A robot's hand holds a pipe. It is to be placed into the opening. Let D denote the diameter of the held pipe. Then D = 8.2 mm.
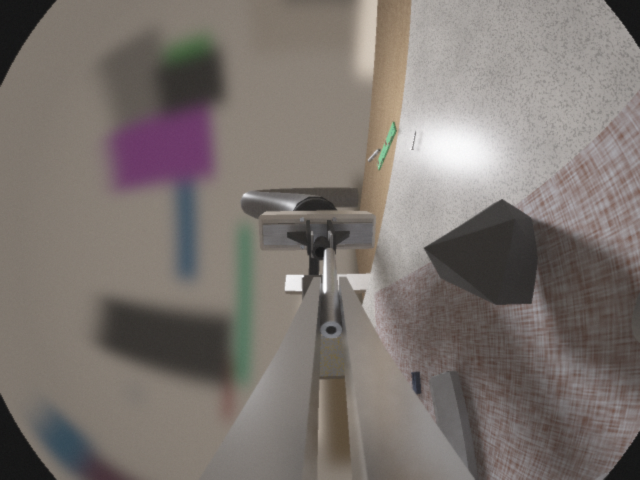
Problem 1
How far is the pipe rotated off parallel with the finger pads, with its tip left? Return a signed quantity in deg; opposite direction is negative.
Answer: 0

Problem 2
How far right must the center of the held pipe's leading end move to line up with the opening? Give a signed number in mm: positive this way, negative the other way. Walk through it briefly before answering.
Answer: Tip at [329, 253], opening at [320, 252]
Gap along the axis ≈ 5.5 mm
Pushed straight in, it lands at [329, 251]
Its miss has a component of 8.6 px right
Scale that way ≈ 1.3 px/mm
Offset = 8.6 / 1.3 = 6.6 mm
So: -6.6

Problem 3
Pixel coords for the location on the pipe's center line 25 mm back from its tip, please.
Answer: [329, 264]

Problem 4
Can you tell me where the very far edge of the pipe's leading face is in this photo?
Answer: [329, 258]

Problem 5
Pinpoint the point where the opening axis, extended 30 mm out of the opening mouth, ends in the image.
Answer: [319, 265]

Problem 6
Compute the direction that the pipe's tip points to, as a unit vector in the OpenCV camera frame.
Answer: [-0.01, -0.24, 0.97]

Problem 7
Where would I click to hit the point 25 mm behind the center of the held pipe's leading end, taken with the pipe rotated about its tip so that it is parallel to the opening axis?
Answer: [329, 264]
